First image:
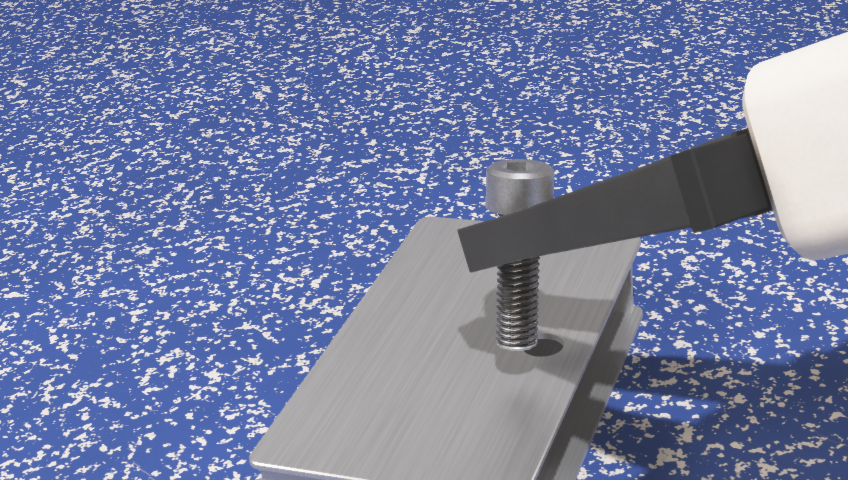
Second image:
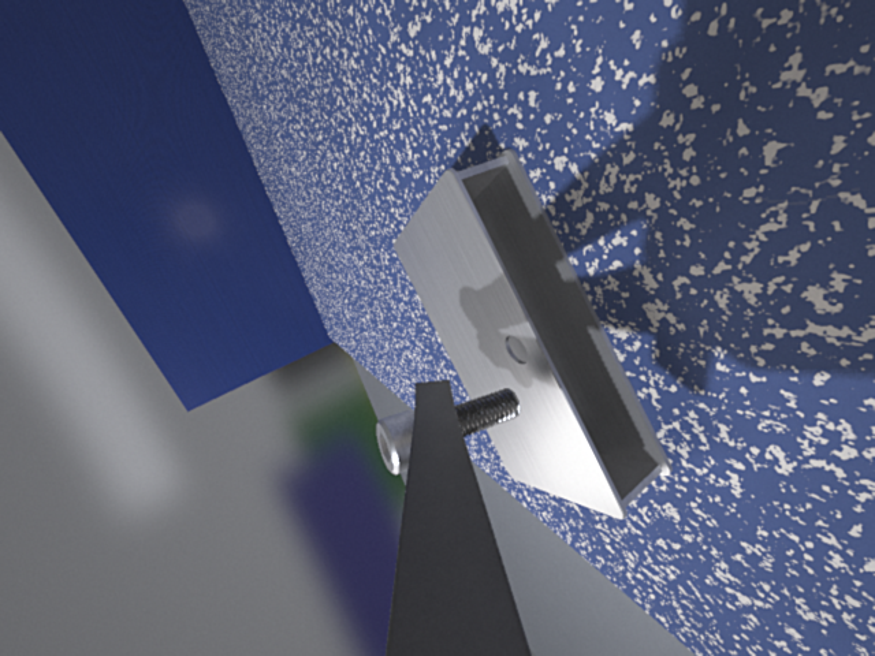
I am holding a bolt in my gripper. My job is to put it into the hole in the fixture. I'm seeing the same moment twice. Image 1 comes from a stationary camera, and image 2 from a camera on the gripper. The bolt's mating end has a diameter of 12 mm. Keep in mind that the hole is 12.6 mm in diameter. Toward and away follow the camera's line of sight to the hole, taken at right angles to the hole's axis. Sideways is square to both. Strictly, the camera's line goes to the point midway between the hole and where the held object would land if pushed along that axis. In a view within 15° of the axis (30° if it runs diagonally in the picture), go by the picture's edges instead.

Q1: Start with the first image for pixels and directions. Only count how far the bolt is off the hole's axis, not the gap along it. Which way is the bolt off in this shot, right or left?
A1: It's off to the left.
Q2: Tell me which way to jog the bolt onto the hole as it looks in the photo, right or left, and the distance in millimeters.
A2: Right, 7.4 millimeters
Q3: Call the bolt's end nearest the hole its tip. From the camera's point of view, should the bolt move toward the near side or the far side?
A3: Toward the far side.
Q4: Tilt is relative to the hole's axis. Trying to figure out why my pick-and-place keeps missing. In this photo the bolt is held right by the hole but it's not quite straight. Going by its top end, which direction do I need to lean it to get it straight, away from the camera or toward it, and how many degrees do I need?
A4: Toward the camera, 12°
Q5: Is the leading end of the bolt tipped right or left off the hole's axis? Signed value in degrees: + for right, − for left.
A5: -5
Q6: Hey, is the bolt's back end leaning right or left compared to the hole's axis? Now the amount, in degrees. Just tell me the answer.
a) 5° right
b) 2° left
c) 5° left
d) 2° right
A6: a
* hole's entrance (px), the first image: (542, 344)
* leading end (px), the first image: (516, 343)
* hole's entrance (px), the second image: (516, 349)
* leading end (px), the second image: (511, 402)
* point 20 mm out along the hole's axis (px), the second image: (476, 374)
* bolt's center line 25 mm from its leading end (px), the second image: (454, 422)
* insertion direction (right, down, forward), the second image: [0.82, -0.43, 0.39]
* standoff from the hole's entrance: 11.0 mm
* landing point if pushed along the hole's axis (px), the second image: (532, 388)
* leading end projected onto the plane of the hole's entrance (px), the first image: (519, 375)
